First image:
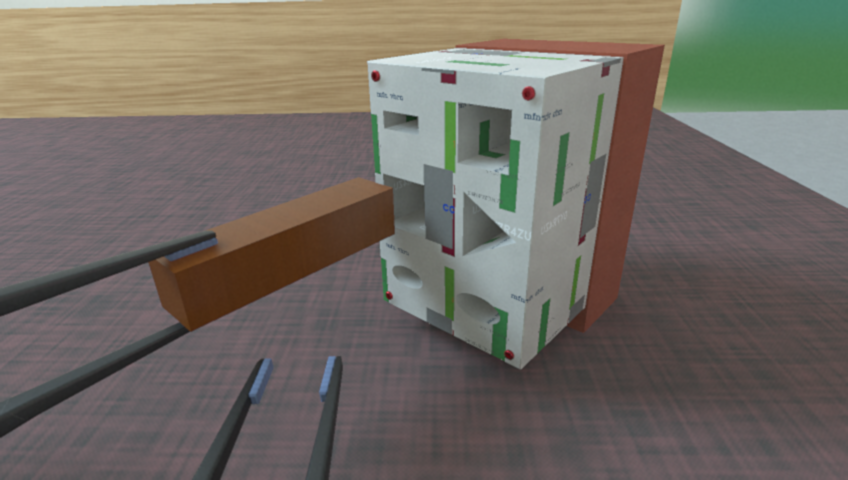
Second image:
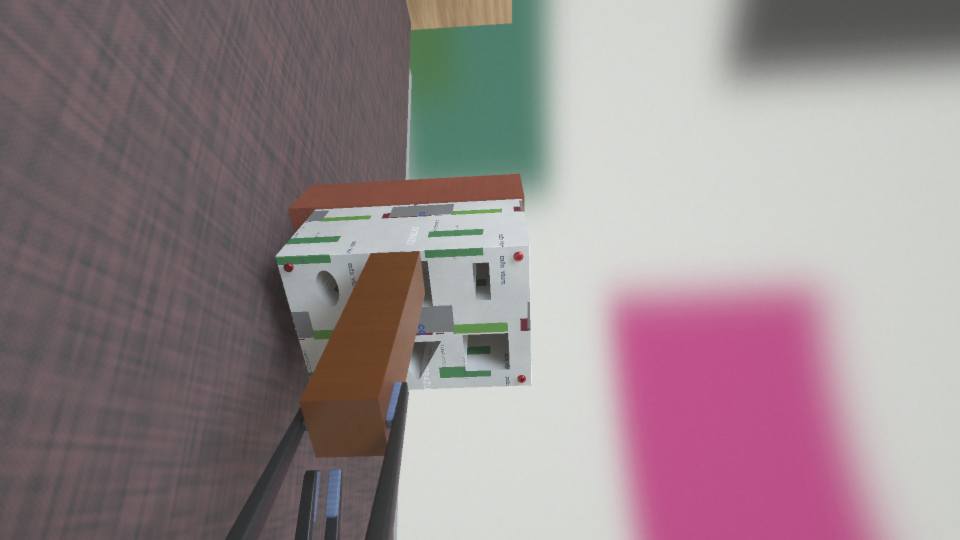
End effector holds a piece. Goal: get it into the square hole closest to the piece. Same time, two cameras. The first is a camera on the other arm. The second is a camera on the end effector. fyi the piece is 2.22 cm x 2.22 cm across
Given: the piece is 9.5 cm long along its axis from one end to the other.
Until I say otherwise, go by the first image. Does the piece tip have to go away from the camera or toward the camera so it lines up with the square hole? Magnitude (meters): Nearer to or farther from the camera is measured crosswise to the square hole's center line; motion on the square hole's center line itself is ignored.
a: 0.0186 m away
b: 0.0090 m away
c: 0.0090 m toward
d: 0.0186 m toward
c
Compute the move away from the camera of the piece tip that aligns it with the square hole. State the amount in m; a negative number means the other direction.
-0.0090
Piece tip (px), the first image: [376, 205]
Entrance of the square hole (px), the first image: [404, 205]
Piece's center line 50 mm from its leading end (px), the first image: [283, 243]
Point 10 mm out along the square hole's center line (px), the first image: [388, 212]
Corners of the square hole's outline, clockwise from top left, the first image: [382, 173], [424, 185], [425, 238], [385, 223]
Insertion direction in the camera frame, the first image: [0.67, -0.35, 0.66]
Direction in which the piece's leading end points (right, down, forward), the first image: [0.67, -0.35, 0.66]
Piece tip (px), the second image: [398, 273]
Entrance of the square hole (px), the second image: [404, 285]
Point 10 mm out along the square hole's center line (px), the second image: [400, 296]
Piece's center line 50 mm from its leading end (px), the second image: [376, 338]
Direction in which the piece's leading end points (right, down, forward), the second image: [0.01, -0.47, 0.88]
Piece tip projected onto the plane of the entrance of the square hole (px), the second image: [400, 266]
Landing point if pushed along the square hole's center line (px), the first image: [388, 200]
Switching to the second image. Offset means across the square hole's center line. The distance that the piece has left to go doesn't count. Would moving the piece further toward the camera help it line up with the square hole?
No
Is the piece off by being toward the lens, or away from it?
Toward the lens, 9.4 mm.
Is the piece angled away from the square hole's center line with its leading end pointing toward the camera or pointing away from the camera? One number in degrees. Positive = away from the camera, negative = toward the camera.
0.0
